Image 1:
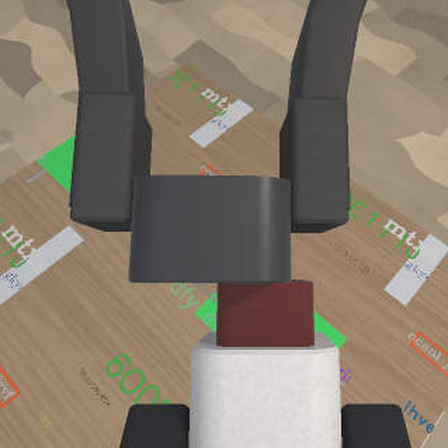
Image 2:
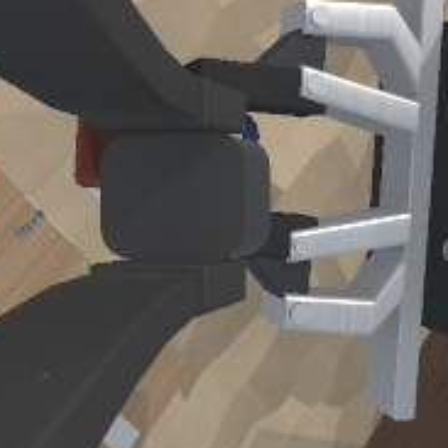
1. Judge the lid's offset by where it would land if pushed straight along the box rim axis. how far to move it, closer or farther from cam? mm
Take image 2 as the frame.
farther, 16.7 mm
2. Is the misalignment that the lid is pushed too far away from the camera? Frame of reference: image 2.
No
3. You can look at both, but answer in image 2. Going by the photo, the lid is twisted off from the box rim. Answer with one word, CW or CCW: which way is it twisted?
CCW
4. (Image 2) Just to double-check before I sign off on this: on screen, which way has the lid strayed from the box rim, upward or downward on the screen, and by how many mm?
Downward, 8.0 mm
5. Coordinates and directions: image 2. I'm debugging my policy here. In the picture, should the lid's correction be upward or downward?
Upward
